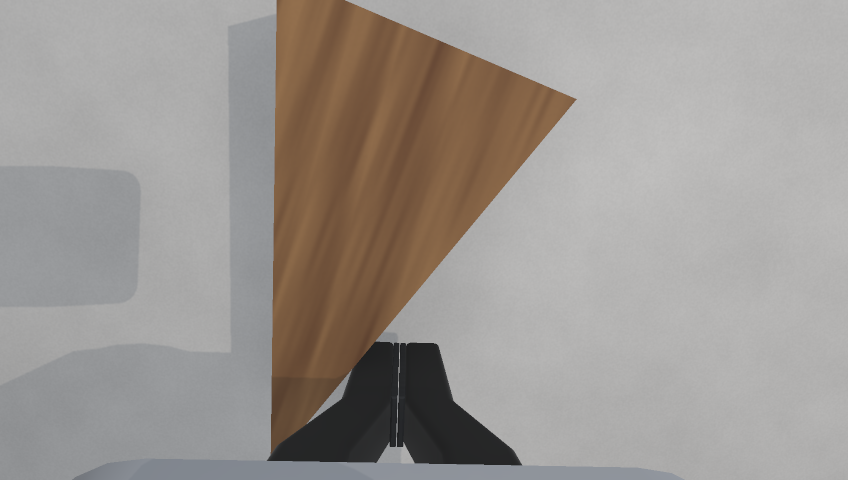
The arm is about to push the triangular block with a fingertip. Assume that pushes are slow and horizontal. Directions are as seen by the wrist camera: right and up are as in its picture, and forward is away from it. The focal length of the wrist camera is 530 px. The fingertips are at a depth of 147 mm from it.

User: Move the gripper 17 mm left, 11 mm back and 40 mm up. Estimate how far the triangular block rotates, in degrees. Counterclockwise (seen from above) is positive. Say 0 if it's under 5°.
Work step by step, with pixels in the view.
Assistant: The push goes from (399, 363) to (331, 219).
In the view, it goes mostly up.
The center of mass is at (375, 187).
The push's line passes left of the center of mass.
Pushing up, left of the center of mass, turns it clockwise.
Answer: -39
